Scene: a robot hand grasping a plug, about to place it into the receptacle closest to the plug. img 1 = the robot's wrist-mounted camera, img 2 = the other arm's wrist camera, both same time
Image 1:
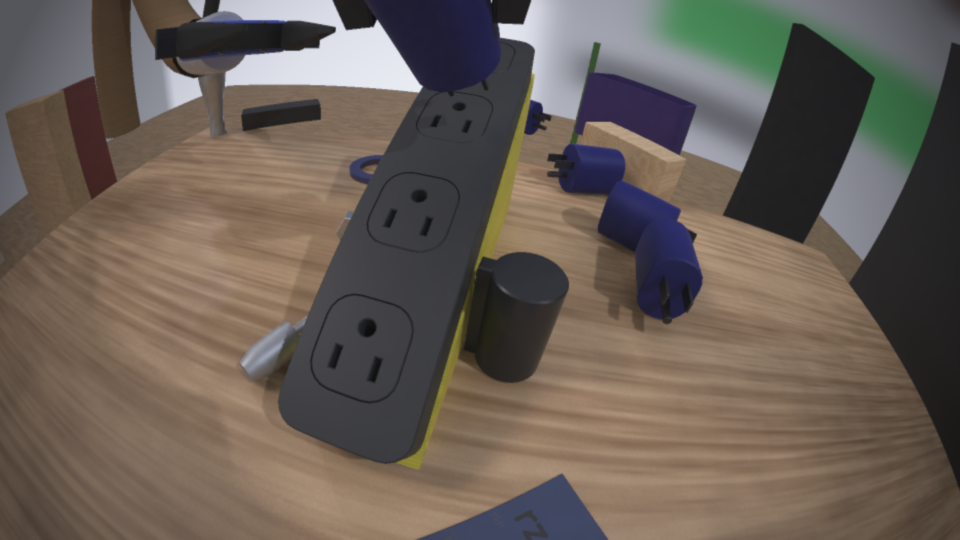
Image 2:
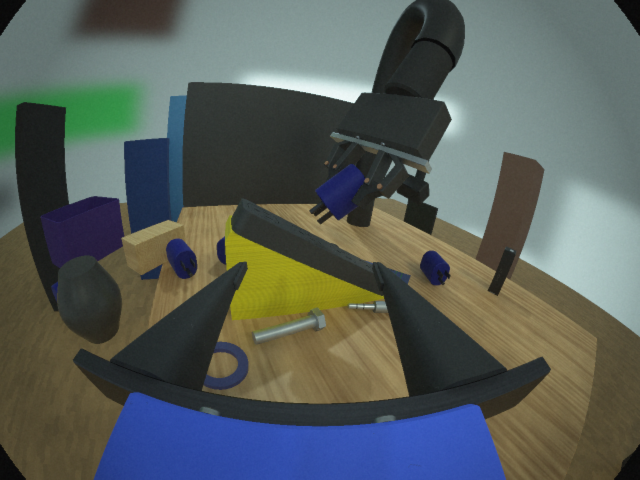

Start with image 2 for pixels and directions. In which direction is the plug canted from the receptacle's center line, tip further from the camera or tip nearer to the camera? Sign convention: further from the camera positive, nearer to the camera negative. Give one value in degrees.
1
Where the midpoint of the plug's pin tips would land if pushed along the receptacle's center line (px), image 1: (468, 113)
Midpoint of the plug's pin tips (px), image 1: (469, 76)
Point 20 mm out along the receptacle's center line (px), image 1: (453, 75)
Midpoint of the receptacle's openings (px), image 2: (306, 235)
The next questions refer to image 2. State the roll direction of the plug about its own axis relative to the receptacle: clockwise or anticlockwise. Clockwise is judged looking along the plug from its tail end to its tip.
Anticlockwise
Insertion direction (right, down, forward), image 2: [-0.53, 0.83, 0.16]
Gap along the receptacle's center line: 1.90 cm
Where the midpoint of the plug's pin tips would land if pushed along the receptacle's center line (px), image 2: (303, 232)
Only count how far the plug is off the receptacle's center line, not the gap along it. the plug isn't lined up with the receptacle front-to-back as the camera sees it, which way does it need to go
forward, toward the camera
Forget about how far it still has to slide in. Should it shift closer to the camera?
Yes
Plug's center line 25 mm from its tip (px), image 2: (334, 200)
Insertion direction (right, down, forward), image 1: [-0.02, 0.42, 0.91]
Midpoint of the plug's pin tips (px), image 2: (313, 215)
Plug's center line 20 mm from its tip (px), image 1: (453, 41)
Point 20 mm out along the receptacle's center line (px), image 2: (317, 217)
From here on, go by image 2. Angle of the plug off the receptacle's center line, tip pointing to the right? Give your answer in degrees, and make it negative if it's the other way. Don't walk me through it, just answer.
-21
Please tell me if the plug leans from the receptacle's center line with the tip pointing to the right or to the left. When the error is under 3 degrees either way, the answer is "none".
Left
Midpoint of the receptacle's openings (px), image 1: (455, 115)
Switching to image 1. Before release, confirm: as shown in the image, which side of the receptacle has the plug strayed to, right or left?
Right
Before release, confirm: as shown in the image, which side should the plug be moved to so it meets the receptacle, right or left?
Left
